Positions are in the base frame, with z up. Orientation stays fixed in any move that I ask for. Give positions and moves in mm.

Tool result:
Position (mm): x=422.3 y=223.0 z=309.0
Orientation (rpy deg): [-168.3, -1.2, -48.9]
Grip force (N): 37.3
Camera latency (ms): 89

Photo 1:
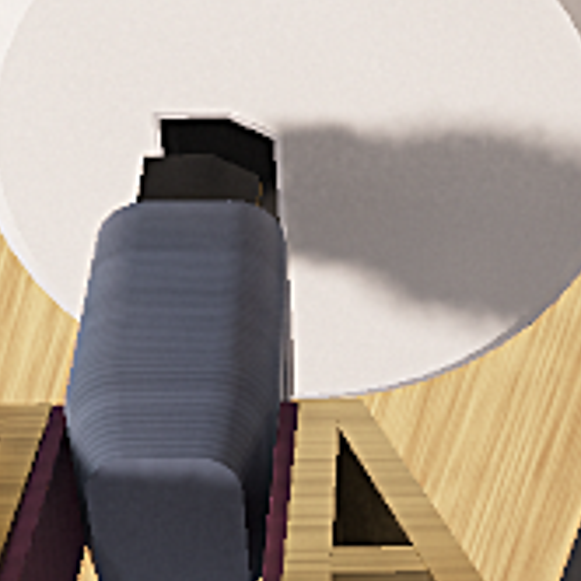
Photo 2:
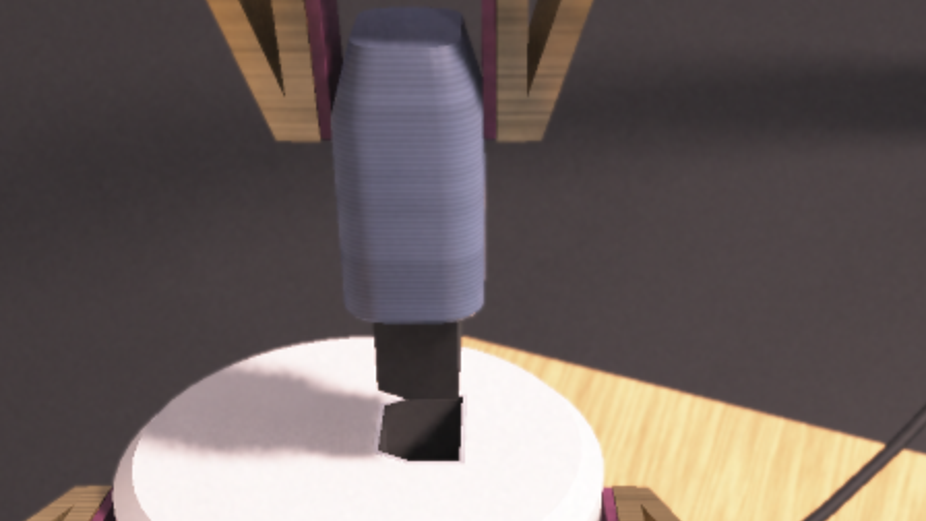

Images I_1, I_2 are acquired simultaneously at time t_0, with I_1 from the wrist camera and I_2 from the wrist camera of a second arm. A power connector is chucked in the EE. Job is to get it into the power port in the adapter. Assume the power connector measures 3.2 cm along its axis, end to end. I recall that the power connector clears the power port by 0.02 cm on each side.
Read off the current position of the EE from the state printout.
x=422.3 y=223.0 z=309.0
